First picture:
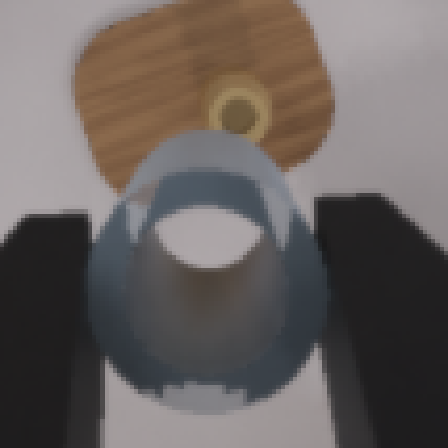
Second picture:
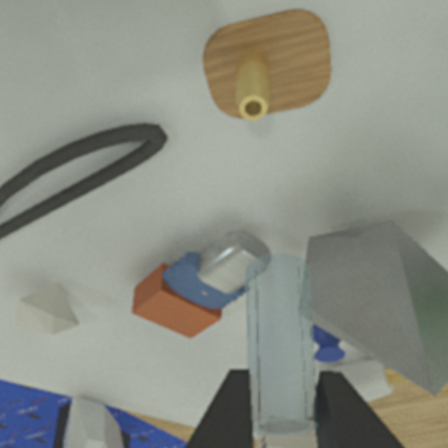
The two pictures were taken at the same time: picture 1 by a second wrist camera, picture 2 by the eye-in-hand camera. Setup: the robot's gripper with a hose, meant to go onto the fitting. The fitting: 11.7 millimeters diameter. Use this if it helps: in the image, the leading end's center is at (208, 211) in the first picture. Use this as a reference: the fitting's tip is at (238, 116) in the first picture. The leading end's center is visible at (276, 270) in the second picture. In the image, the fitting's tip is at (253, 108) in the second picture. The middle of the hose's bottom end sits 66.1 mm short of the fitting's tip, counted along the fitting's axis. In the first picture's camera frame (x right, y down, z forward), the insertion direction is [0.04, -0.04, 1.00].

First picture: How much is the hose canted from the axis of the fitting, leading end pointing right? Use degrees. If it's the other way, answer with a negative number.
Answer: 1.9
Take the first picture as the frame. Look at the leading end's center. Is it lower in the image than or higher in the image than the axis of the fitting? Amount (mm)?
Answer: 0 mm
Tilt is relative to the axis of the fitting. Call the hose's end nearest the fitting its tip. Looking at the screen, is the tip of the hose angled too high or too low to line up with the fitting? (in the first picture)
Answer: Too low
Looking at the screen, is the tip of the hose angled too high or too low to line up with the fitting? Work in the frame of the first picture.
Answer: Too low
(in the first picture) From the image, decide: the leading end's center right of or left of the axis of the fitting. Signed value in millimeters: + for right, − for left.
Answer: -7
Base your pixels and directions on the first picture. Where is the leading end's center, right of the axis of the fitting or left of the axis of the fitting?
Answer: left
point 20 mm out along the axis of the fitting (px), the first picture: (245, 137)
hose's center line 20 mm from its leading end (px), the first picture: (207, 238)
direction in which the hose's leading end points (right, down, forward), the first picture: [0.07, 0.05, 1.00]
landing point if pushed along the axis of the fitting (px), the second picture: (272, 109)
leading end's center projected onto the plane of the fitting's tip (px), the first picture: (196, 118)
